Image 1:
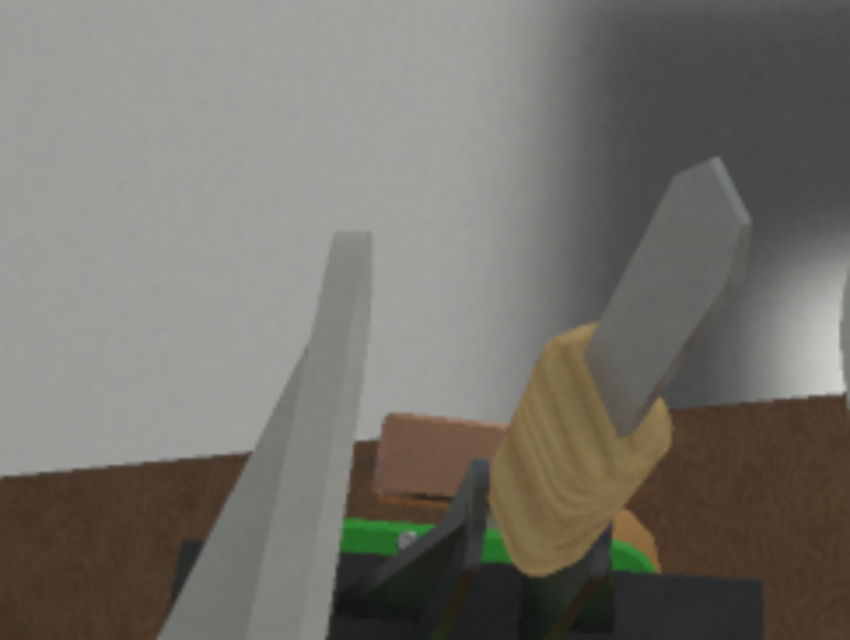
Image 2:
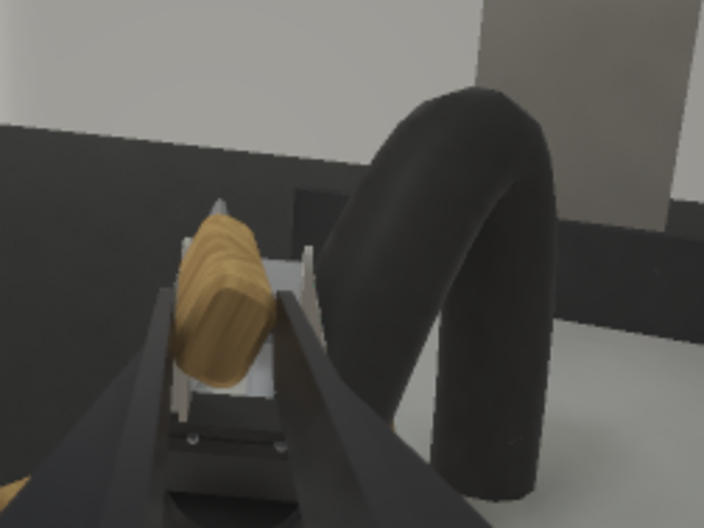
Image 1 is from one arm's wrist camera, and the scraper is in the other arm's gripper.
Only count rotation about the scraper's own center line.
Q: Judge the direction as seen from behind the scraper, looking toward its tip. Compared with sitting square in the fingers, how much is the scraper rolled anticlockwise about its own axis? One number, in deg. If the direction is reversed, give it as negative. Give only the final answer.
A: -26
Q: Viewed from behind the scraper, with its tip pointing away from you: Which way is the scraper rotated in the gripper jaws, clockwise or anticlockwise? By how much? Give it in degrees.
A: 26° clockwise
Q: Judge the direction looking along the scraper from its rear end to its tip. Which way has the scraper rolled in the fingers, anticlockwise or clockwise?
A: Clockwise
